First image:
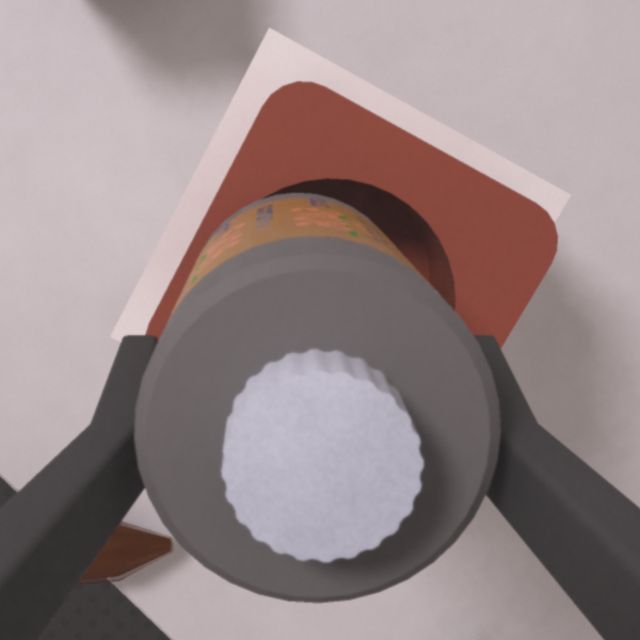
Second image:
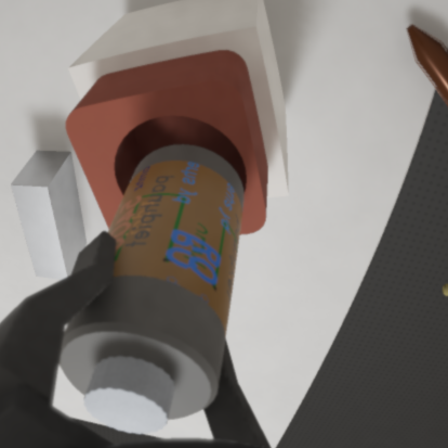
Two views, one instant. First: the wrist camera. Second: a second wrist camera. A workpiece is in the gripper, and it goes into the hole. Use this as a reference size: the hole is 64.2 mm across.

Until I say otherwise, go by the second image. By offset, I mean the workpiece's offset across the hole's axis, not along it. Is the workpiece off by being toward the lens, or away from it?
Away from the lens, 6 mm.
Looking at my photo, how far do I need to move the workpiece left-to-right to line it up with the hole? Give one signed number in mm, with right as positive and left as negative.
-6 mm
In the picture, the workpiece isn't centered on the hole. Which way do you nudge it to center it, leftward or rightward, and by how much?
Leftward, 6 mm
